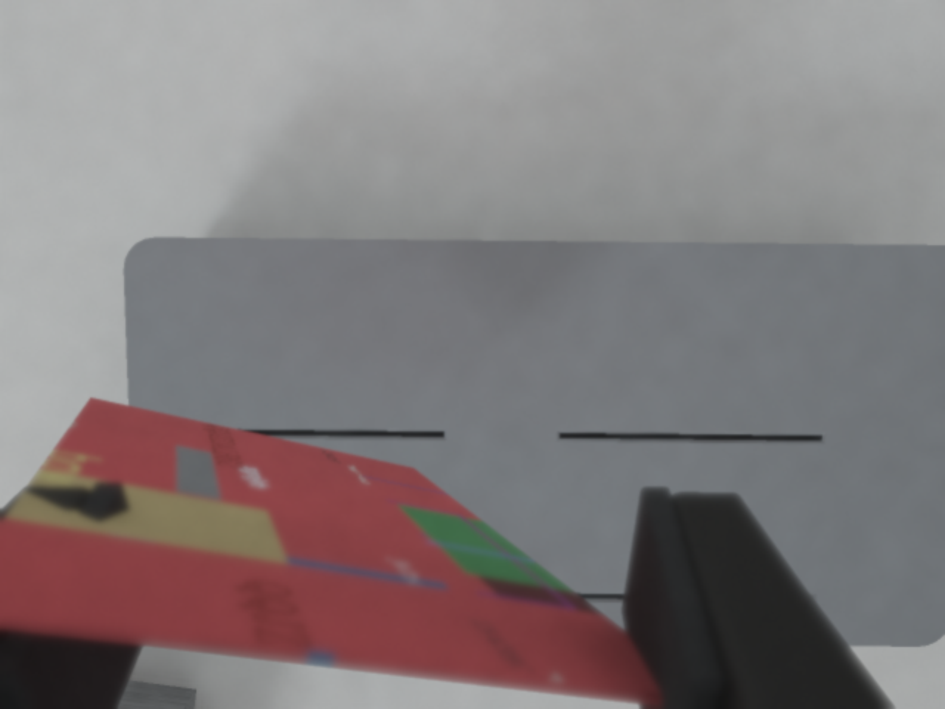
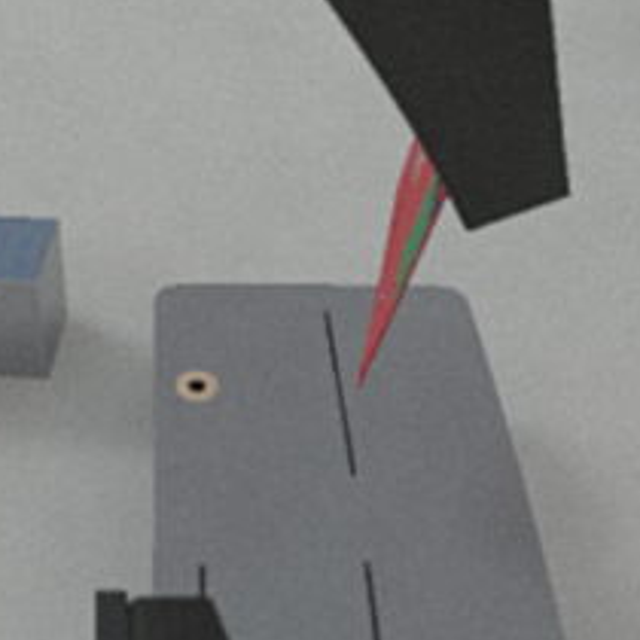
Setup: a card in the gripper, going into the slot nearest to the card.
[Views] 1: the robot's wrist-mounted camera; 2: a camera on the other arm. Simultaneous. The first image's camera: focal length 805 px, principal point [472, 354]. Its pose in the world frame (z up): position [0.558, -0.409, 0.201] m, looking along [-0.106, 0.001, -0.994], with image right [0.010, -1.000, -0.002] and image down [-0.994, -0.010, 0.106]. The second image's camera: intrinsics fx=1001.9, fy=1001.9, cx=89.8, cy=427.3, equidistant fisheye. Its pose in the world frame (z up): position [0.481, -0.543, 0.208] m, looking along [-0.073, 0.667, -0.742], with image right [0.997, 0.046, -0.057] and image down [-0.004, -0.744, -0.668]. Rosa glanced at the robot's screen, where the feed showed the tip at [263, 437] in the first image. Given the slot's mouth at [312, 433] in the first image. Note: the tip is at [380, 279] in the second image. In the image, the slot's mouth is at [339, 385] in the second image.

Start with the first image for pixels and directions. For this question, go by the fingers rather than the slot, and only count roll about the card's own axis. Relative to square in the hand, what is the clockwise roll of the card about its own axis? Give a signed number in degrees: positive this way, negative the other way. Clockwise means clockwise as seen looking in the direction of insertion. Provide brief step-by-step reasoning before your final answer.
Across its tip, its midline runs from [99, 401] to [405, 468]
Square in the fingers, that would run from [94, 446] to [411, 429]
So it's rolled about 16° clockwise
Answer: 16
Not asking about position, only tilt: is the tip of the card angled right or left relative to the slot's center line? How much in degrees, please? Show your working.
Tip at [263, 437]
50 mm back along its center line: [310, 520]
If it were straight, that would be at [139, 536]
The difference has a component of 163.0 px right
At about 9.34 px/mm, that's 163.0 / 9.34 = 17.5 mm
Its back end leans asin(17.5 / 50) = 20° that way, so its tip points left
Answer: Left, 20°
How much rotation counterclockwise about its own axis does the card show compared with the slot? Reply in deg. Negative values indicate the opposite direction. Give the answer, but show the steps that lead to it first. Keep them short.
Across its tip, its midline runs from [99, 401] to [405, 468]
Matched to the slot, that would run from [94, 447] to [411, 428]
So it's rolled about 16° clockwise
Answer: -16
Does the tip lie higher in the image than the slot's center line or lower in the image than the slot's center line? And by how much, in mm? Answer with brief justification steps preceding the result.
Tip at [263, 437], slot at [312, 433]
Gap along the axis ≈ 31.3 mm
Pushed straight in, it lands at [302, 405]
Its miss has a component of 27.8 px up in the image
Scale that way ≈ 4.79 px/mm
Offset = 27.8 / 4.79 = 5.8 mm
Answer: Higher, 5.8 mm
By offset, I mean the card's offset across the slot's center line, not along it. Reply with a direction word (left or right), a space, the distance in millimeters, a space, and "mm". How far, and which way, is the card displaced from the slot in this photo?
left 1.9 mm
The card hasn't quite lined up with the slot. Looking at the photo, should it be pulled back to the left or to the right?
It should be pulled back to the right.
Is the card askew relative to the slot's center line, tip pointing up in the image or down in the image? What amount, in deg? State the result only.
Down, 1°
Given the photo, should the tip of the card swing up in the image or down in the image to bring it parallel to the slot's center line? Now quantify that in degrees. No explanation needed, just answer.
Up, 1°
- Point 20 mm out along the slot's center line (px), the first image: [290, 456]
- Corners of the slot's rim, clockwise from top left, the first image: [186, 429], [438, 431], [438, 437], [186, 435]
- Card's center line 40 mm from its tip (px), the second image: [422, 174]
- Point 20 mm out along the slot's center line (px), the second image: [350, 323]
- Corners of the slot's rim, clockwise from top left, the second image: [324, 313], [329, 313], [356, 469], [350, 469]
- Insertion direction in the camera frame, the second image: [0.06, 0.67, 0.74]
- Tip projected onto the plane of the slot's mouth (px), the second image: [362, 379]
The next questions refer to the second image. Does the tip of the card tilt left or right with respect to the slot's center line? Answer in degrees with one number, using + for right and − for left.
-6
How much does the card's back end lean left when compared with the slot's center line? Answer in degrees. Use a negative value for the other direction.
-6
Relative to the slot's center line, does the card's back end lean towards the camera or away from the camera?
Towards
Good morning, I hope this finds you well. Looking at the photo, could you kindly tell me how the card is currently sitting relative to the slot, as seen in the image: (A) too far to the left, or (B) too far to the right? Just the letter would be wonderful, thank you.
B
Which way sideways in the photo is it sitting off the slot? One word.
right
